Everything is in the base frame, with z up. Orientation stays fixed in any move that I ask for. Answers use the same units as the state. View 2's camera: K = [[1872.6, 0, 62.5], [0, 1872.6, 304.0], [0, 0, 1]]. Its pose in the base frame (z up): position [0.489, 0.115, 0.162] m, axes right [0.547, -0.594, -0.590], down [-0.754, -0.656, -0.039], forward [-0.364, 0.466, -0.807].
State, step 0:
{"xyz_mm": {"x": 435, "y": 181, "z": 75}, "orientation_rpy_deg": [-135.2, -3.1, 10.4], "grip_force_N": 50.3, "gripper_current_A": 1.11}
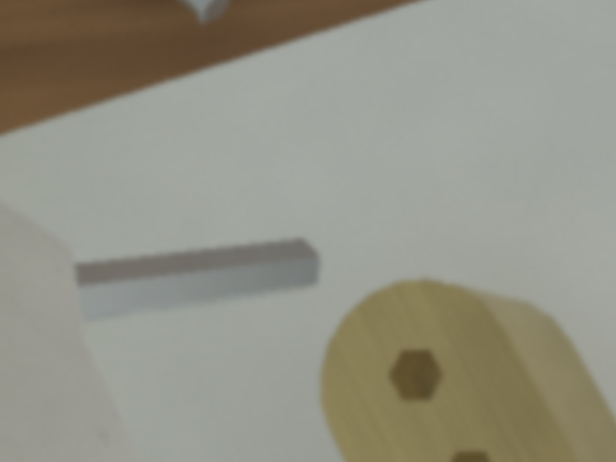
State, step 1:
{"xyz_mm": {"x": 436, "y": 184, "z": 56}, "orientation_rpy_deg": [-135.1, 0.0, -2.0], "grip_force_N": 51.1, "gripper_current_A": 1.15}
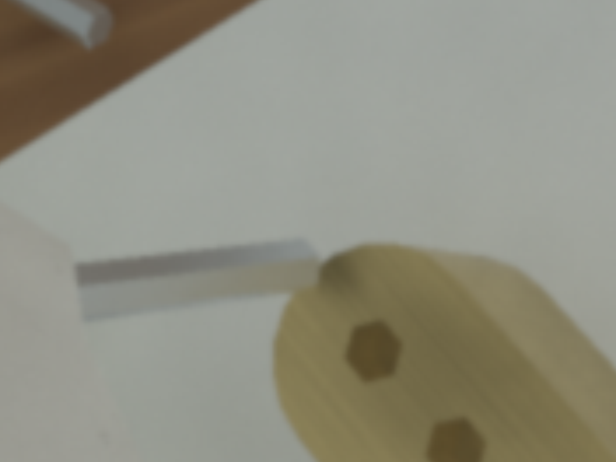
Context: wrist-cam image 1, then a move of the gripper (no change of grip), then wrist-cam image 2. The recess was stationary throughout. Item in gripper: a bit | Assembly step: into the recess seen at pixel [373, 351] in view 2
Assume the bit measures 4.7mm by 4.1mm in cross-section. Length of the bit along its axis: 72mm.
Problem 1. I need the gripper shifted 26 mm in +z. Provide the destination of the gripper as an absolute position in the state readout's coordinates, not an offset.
{"x": 436, "y": 184, "z": 82}
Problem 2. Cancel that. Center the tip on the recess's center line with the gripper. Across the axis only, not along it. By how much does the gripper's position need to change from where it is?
{"x": -2, "y": -9, "z": 0}
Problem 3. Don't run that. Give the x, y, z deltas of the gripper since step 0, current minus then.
{"x": 1, "y": 3, "z": -19}
